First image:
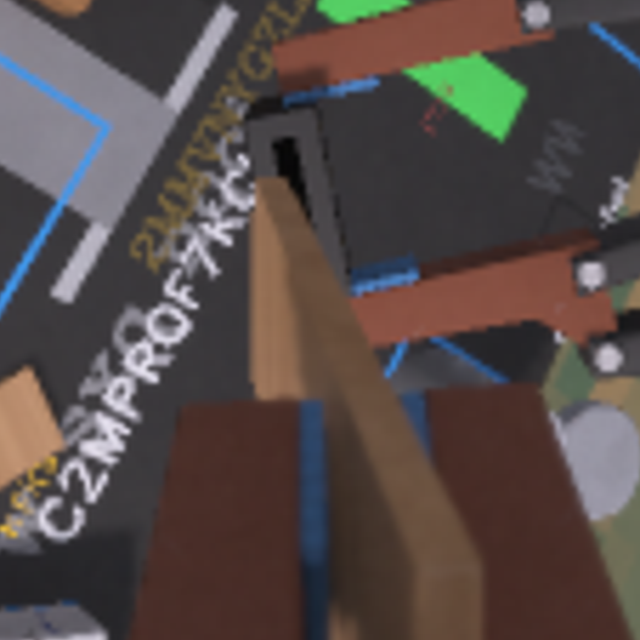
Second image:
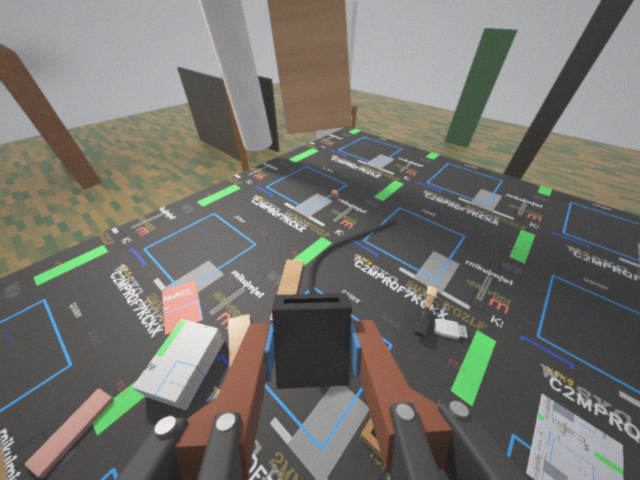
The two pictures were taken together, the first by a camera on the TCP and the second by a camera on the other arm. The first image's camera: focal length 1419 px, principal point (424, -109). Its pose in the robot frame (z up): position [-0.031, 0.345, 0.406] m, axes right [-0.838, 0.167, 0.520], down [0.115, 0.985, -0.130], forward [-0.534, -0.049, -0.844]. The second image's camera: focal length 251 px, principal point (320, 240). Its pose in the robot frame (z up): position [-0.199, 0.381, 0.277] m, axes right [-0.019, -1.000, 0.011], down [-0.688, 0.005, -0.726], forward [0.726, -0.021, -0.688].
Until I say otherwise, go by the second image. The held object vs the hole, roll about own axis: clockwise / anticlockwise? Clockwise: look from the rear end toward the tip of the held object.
Clockwise
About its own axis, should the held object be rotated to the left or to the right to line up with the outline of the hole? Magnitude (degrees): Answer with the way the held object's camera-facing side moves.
Right, 12 degrees
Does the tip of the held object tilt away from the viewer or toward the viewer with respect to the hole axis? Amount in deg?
Away, 7 degrees
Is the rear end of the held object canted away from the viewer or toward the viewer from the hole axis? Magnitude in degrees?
Toward, 7 degrees
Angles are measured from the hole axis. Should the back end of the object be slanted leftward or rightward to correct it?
It should be slanted rightward.
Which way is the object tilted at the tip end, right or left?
Right
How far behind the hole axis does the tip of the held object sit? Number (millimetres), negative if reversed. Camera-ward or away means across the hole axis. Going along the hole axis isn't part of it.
2.7
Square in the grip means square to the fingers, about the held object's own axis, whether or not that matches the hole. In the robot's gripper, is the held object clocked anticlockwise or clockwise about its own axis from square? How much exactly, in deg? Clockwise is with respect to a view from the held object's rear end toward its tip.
Clockwise, 3 degrees
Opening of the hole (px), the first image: (297, 209)
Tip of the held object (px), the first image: (267, 275)
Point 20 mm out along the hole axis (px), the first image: (296, 229)
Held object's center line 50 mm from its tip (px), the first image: (326, 441)
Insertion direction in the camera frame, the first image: [-0.08, 0.06, 0.99]
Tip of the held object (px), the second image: (319, 130)
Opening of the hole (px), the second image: (311, 300)
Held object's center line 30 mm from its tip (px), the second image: (309, 30)
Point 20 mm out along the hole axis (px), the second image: (311, 257)
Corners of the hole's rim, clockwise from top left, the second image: (284, 298), (338, 297), (340, 302), (283, 303)
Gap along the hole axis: 69.7 mm
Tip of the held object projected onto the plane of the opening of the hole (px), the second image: (319, 297)
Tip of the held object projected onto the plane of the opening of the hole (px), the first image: (278, 191)
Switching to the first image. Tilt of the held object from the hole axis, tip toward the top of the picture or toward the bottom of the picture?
Up
